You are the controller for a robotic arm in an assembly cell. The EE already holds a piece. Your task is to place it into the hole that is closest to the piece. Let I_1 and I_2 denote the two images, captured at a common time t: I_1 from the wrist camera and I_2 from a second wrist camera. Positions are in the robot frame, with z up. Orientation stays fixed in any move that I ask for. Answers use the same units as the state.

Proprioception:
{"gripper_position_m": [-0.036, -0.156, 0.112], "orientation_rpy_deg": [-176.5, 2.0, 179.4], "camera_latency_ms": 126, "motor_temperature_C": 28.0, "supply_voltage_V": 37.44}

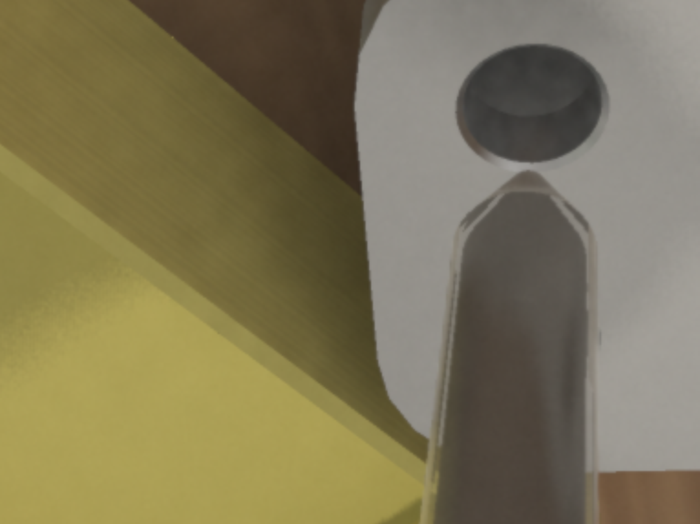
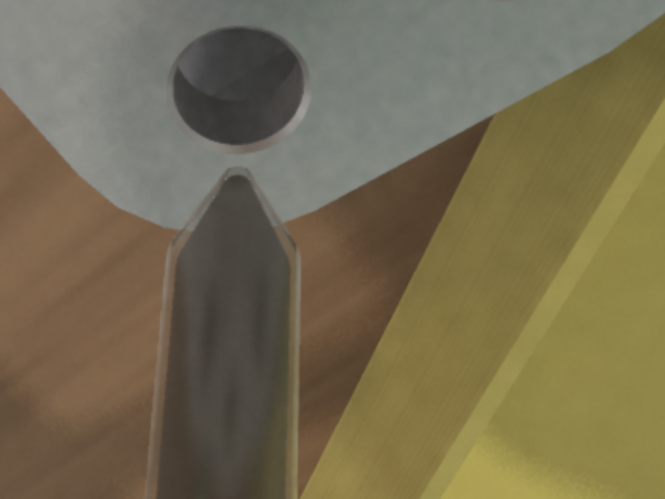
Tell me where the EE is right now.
[-0.036, -0.156, 0.112]
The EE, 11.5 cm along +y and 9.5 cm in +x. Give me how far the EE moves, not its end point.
[0.095, 0.115, 0.000]
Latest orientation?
[-176.5, 2.0, 179.4]
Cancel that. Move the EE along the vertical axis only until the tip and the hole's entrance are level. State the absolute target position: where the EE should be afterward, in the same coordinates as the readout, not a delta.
[-0.036, -0.156, 0.101]
